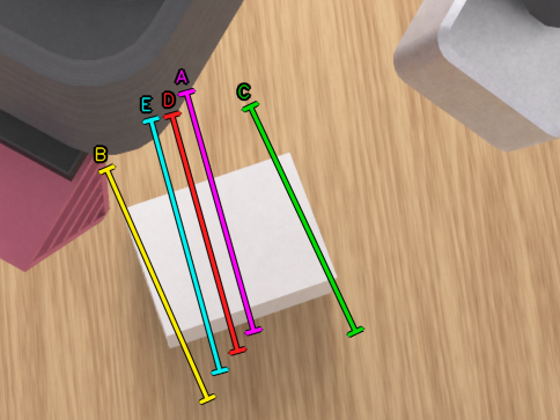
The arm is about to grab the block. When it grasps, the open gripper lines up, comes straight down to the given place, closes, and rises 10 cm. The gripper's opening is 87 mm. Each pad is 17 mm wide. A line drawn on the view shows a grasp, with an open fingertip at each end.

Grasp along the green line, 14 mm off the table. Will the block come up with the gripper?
Yes
